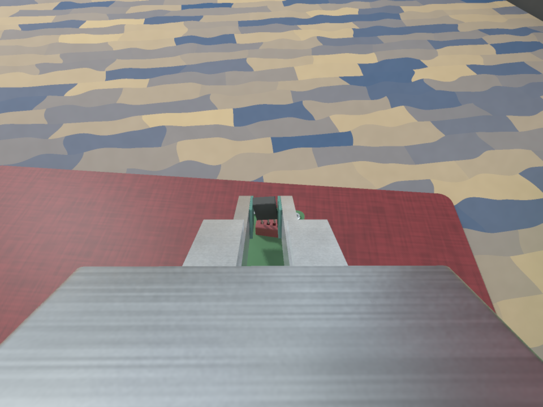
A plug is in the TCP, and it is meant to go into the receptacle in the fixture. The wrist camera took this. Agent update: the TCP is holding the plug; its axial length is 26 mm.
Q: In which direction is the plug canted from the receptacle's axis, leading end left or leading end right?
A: right

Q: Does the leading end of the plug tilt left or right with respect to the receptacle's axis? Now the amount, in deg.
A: 6.1° right

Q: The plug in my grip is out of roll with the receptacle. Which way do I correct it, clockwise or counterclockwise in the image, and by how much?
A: Clockwise, by 9.3°.

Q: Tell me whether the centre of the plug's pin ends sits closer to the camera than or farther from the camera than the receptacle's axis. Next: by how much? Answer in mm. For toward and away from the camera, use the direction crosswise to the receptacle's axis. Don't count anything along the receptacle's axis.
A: 1 mm closer

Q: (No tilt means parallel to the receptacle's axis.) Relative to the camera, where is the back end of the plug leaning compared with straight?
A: Toward the camera

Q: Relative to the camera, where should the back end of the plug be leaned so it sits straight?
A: Away from the camera

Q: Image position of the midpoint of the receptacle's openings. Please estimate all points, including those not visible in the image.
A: (268, 223)

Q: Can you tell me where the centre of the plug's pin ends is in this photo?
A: (268, 222)

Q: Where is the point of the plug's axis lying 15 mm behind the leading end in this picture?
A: (265, 210)

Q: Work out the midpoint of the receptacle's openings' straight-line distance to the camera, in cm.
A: 17.0 cm

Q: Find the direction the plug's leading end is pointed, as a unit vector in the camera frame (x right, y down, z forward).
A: [0.09, 0.50, 0.86]

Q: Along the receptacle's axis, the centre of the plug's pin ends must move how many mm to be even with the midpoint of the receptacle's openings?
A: 2 mm

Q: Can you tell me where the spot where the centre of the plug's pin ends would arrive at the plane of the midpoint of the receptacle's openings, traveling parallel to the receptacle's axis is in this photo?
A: (268, 224)

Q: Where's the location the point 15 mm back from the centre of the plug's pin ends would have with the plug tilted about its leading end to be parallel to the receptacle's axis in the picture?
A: (268, 207)
